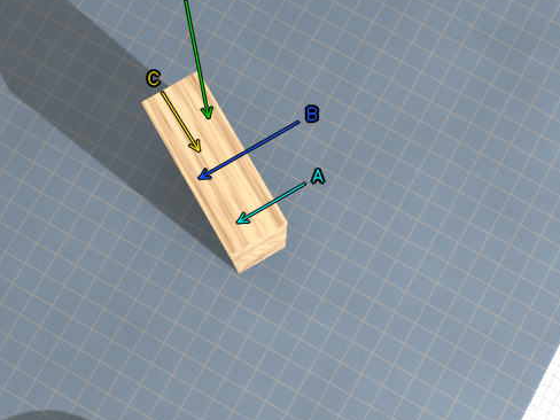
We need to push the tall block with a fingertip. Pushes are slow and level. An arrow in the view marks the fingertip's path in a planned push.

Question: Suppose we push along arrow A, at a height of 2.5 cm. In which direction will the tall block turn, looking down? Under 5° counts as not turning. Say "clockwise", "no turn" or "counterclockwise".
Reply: clockwise

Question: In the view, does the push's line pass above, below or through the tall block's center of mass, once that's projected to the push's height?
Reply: Below it

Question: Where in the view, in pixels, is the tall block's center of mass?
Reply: (220, 181)

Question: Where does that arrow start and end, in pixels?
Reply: From (304, 183) to (238, 222)
